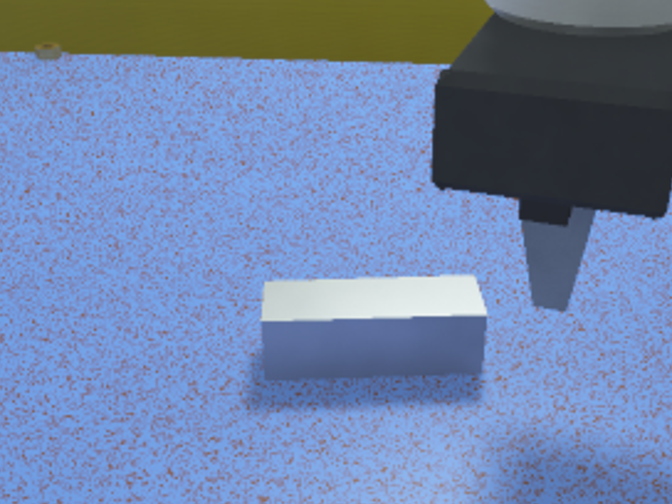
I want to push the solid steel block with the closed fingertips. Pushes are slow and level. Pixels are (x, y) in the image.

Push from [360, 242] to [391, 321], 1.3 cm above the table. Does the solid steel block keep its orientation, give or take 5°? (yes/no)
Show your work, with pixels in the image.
In the image, it goes mostly down.
The center of mass is at [372, 326].
The push's line passes right of the center of mass.
Pushing down, right of the center of mass, turns it clockwise.
Answer: no
